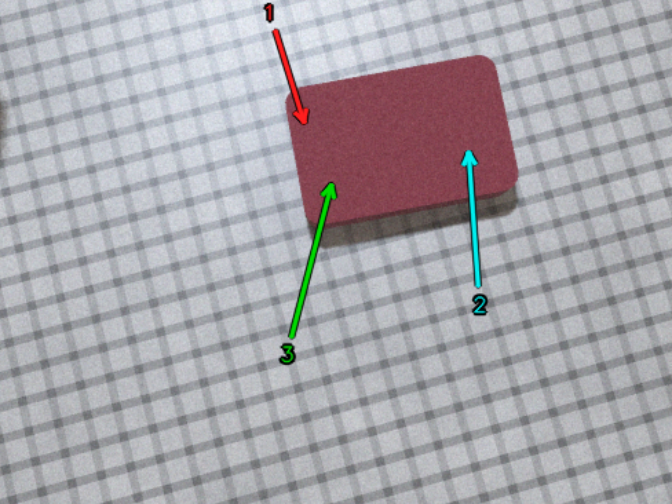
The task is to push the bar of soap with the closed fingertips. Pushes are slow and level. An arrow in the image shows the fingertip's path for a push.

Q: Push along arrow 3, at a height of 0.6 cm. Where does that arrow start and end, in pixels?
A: From [291, 336] to [331, 185]

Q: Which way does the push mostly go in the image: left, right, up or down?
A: up

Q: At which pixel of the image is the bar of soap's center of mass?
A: [399, 143]

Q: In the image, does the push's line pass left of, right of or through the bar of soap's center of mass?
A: Left of it

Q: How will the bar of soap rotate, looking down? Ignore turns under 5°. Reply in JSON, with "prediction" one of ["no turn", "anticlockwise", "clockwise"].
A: {"prediction": "clockwise"}
